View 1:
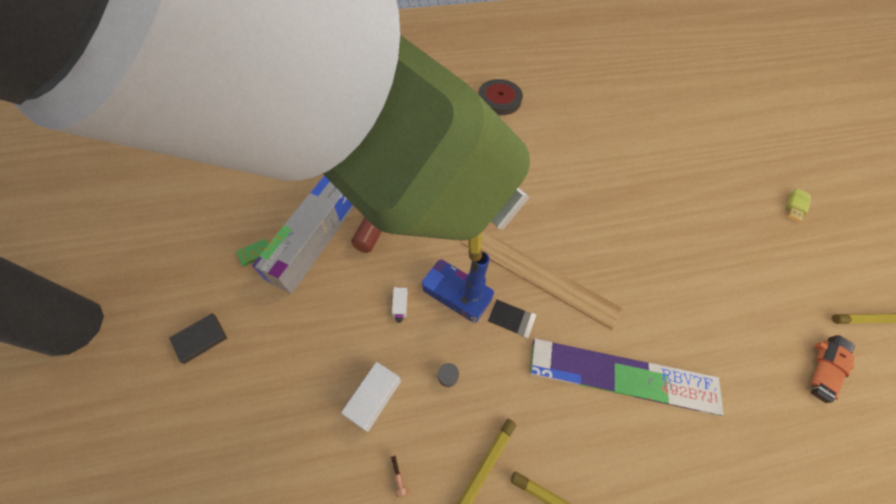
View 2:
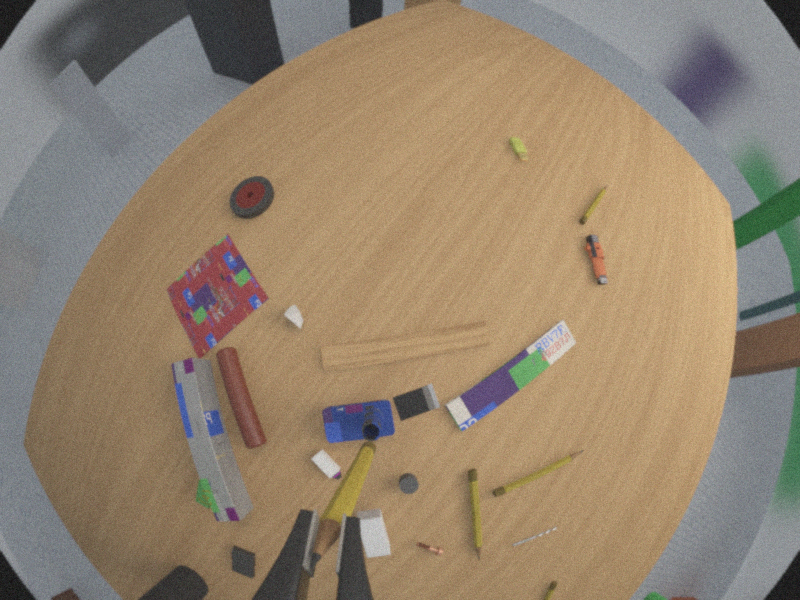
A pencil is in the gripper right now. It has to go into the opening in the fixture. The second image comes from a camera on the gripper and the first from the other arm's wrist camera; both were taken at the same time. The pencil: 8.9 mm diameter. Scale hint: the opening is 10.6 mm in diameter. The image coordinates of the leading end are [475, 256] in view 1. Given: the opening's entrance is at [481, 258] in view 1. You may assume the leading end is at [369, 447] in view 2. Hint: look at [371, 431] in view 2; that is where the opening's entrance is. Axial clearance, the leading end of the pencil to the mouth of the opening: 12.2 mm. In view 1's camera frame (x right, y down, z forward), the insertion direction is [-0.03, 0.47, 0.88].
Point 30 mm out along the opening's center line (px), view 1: [486, 237]
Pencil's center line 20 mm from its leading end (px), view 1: [474, 241]
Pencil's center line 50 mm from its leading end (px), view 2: [354, 479]
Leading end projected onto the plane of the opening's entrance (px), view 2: [369, 443]
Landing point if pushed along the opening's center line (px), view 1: [473, 264]

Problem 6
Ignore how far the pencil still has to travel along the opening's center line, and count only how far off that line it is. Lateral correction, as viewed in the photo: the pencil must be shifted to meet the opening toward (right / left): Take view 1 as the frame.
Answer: Right

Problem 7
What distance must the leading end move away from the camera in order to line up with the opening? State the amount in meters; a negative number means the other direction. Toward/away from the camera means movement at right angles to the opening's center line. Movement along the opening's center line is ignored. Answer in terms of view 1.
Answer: 0.006
